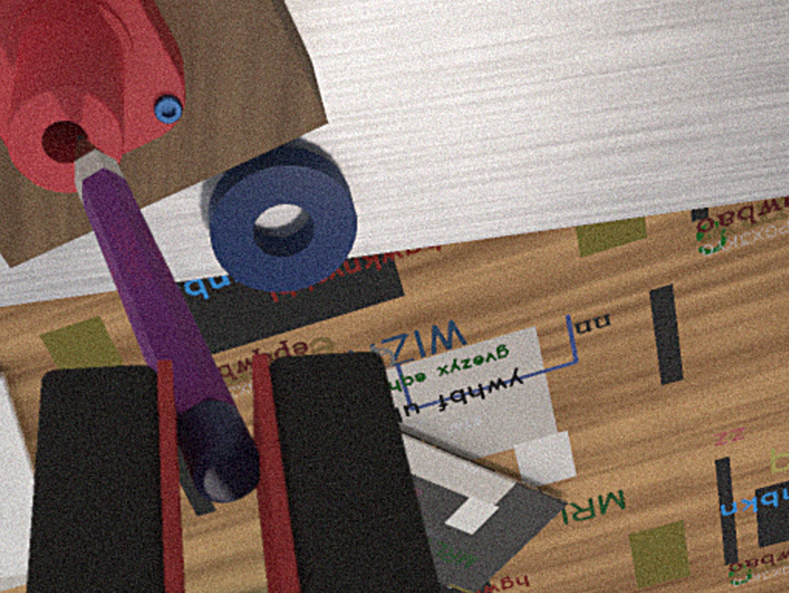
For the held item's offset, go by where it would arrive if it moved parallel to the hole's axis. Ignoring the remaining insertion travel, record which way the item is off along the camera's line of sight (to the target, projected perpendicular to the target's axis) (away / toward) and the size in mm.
Toward, 2.2 mm

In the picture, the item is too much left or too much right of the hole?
Too much right

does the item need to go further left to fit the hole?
yes

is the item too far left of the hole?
no

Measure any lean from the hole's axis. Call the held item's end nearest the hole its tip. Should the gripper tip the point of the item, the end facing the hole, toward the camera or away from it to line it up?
Toward the camera

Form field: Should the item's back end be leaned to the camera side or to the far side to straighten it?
The back end should be leaned 9.1° to the far side.

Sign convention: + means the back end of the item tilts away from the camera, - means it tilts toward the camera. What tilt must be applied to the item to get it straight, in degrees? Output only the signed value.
+9.1

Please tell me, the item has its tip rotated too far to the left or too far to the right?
Too far to the left.

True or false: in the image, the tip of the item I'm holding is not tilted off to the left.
False

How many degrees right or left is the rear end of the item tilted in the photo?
9.8° right.
